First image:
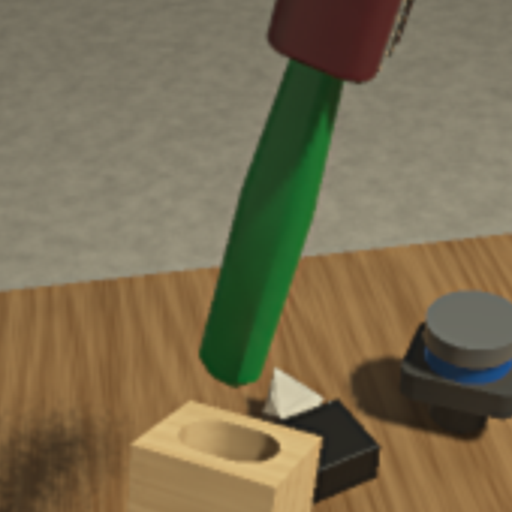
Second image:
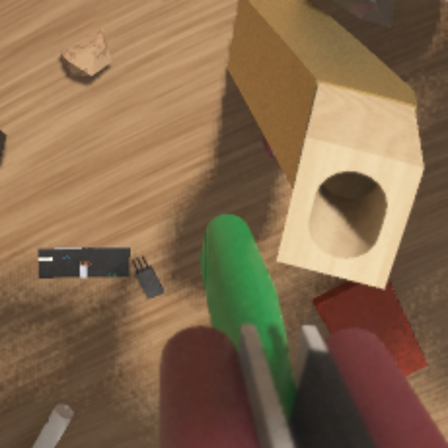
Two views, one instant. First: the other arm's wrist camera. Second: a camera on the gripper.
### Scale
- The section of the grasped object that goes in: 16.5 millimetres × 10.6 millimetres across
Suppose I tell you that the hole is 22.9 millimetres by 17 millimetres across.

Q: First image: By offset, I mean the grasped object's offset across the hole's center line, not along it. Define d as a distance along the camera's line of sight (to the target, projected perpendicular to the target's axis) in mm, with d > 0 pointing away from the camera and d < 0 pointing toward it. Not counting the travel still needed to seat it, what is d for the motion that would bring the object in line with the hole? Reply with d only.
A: -30

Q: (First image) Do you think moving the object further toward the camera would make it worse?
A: No

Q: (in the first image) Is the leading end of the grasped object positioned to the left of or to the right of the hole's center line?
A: Left

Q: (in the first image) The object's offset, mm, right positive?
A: -2 mm

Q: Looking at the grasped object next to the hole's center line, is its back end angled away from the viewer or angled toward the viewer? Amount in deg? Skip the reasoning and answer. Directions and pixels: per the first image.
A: Toward, 18 deg

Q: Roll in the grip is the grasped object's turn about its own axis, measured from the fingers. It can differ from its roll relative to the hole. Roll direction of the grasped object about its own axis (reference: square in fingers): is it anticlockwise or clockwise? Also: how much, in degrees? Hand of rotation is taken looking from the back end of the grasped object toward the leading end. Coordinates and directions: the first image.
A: Clockwise, 9 deg

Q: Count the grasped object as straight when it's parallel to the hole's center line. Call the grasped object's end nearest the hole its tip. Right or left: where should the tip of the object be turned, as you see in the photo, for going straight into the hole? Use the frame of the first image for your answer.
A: right

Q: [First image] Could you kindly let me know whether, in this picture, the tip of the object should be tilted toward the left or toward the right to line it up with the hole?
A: The tip should be tilted toward the right.
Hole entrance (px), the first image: (229, 440)
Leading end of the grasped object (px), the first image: (226, 375)
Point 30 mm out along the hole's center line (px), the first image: (242, 307)
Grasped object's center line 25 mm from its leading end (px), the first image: (250, 293)
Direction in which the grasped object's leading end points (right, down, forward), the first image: [-0.26, 0.66, 0.70]
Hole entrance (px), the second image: (347, 216)
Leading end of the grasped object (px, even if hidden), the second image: (223, 243)
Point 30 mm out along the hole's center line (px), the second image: (341, 281)
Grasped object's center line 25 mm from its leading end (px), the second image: (233, 275)
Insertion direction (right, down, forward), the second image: [0.22, -0.62, 0.75]
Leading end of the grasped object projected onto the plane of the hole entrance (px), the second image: (225, 238)
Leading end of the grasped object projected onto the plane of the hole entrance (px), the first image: (225, 385)

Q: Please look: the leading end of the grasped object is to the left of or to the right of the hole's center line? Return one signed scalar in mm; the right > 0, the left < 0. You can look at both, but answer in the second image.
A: -27

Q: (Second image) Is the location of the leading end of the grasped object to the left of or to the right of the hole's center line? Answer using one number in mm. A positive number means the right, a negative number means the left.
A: -27
